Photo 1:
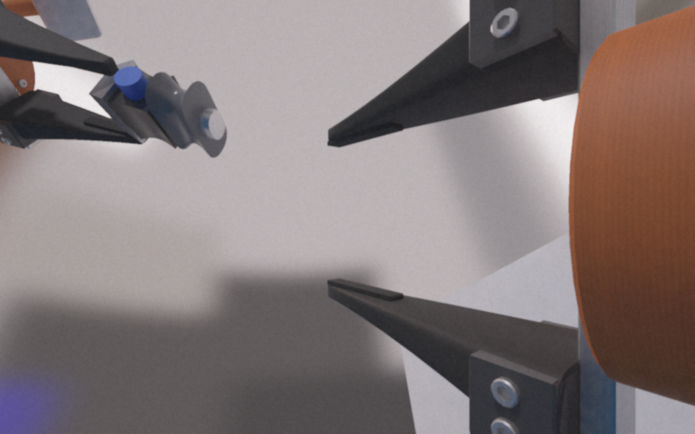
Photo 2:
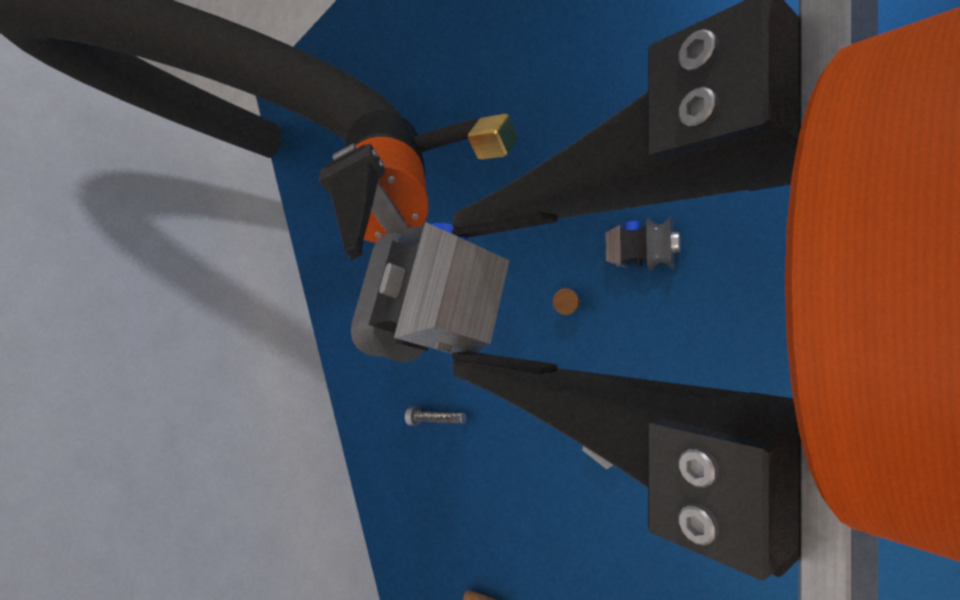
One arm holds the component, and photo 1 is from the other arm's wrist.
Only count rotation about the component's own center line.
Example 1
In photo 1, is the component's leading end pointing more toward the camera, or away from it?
Toward

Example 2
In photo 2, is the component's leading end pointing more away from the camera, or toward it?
Away

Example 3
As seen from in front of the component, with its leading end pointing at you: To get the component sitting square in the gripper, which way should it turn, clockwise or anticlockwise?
Clockwise
